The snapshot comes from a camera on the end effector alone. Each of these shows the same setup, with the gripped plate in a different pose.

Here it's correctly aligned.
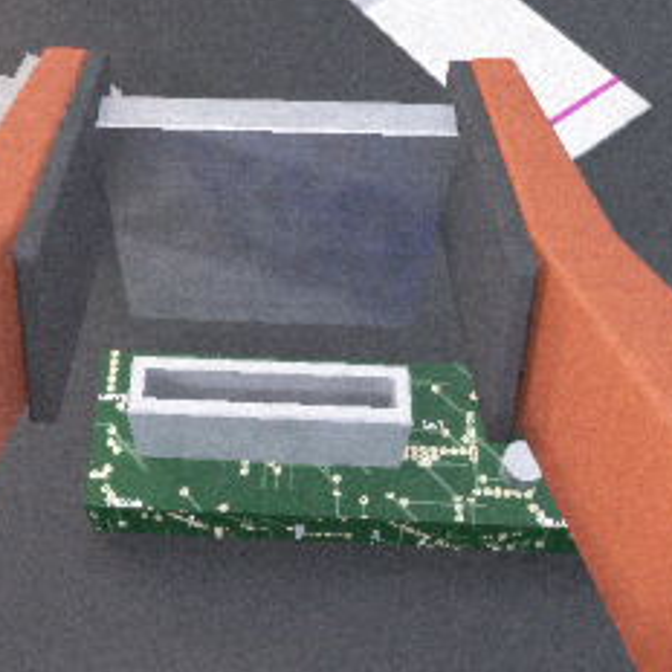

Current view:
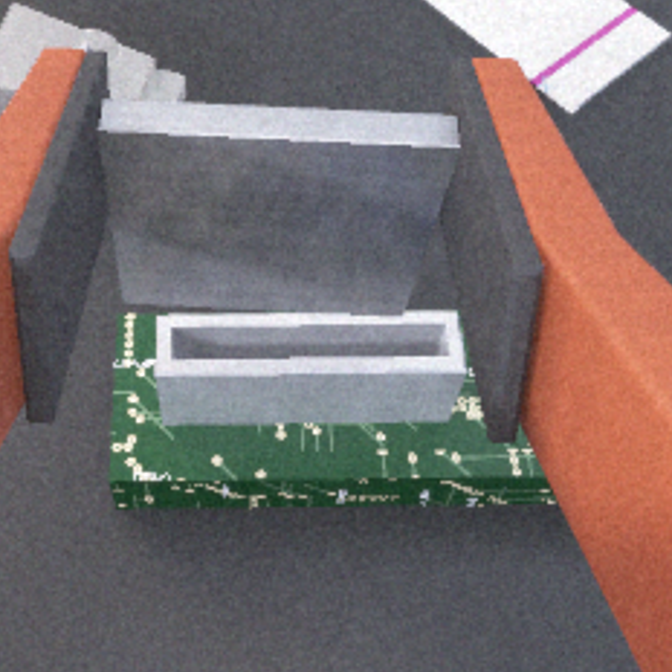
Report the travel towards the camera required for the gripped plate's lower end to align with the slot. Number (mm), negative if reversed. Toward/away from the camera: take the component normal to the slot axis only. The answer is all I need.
2.1
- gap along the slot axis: 6.1 mm

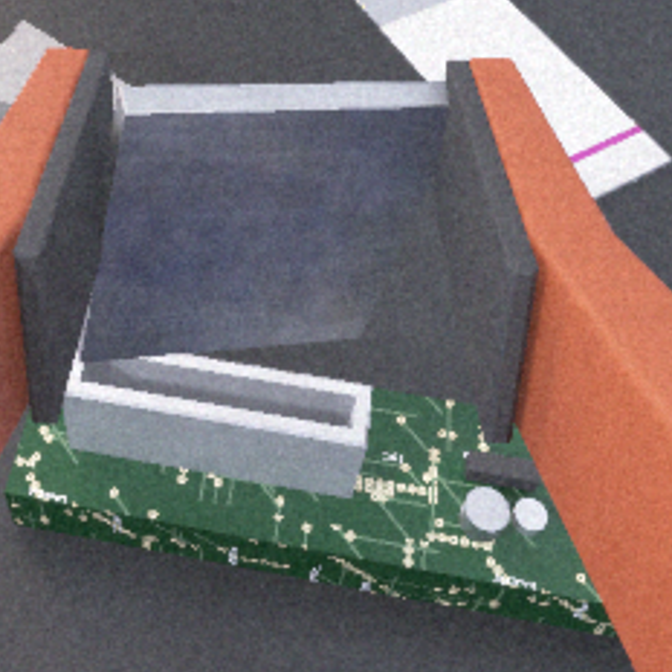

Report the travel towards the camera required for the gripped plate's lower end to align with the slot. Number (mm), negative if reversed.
-0.2
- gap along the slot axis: 12.3 mm

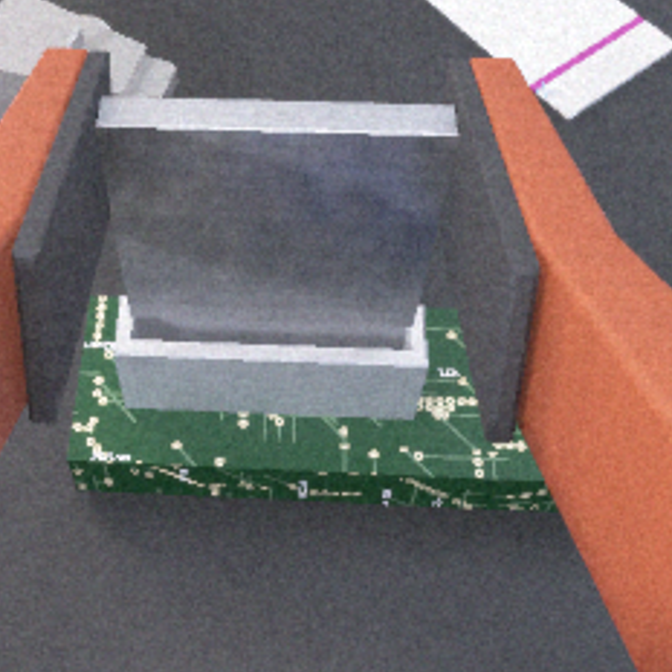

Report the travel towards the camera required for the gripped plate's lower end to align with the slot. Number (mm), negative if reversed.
0.2
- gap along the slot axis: 4.4 mm

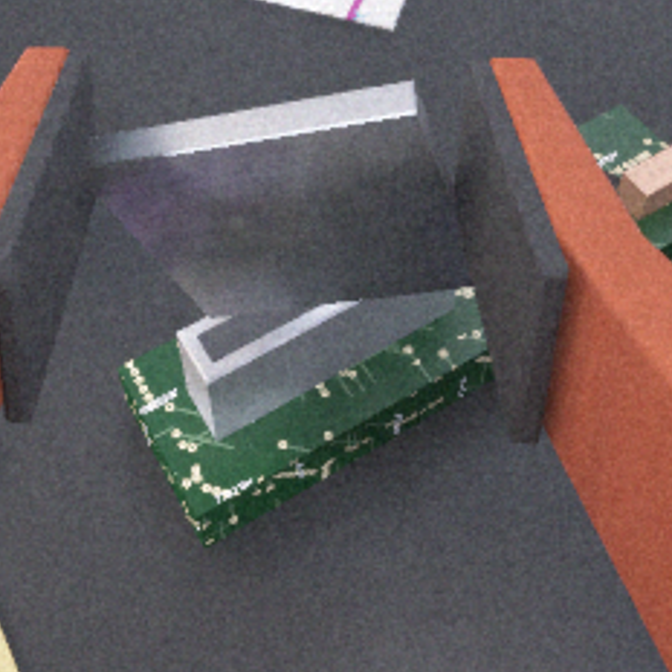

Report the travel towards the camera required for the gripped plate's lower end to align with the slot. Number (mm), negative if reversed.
-4.0
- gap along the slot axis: 5.9 mm

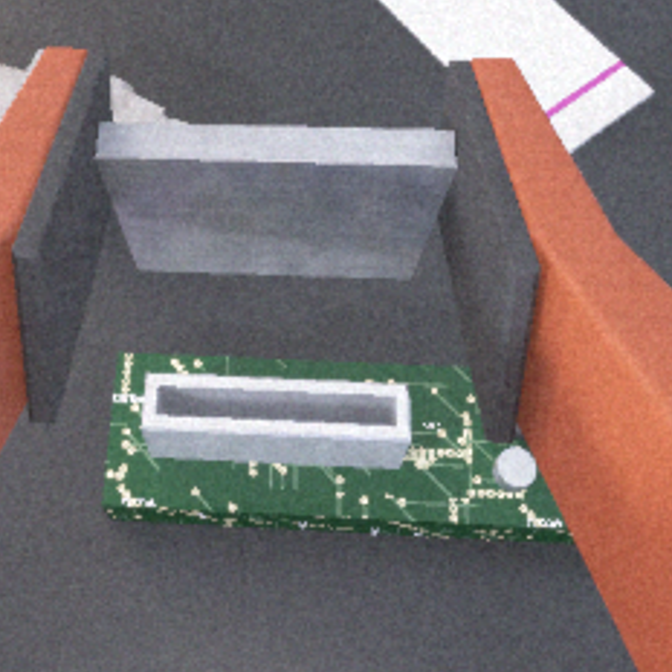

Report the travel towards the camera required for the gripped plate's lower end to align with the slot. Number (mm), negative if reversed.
8.8
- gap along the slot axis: 28.7 mm

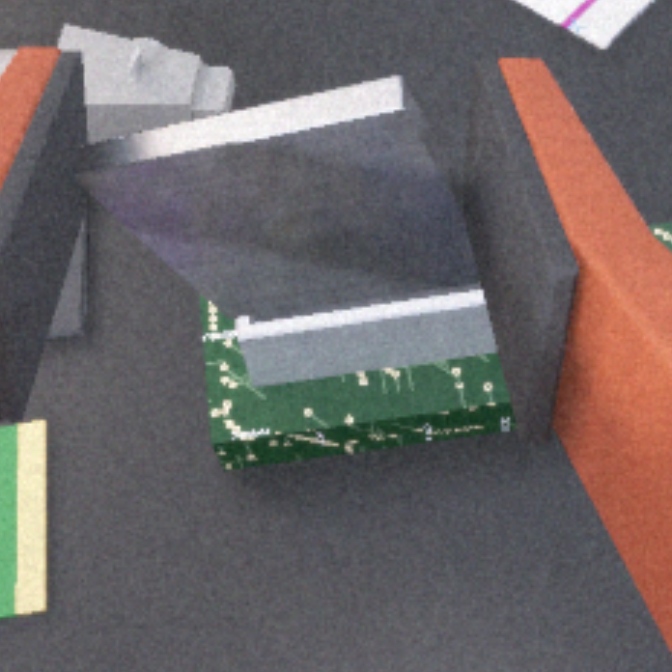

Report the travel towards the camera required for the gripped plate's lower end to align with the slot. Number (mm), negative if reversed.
-7.0
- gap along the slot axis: 14.8 mm

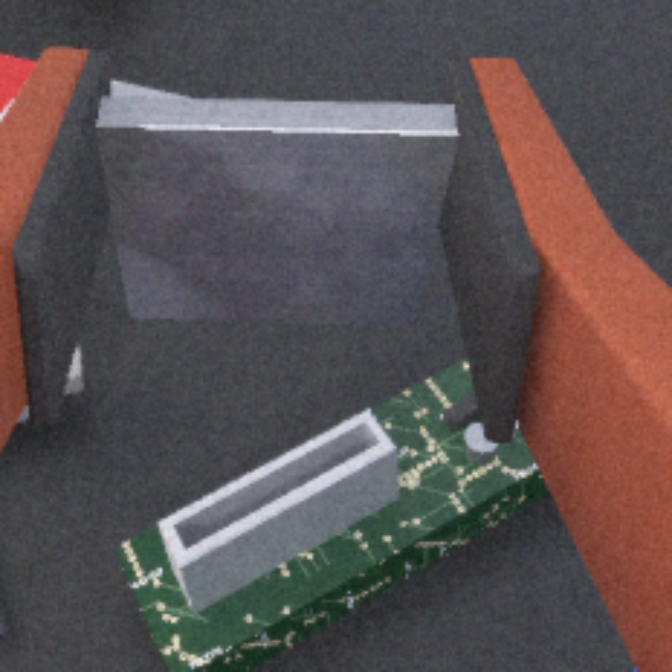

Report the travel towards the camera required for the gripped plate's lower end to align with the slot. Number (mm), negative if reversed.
-5.8
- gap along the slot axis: 49.0 mm
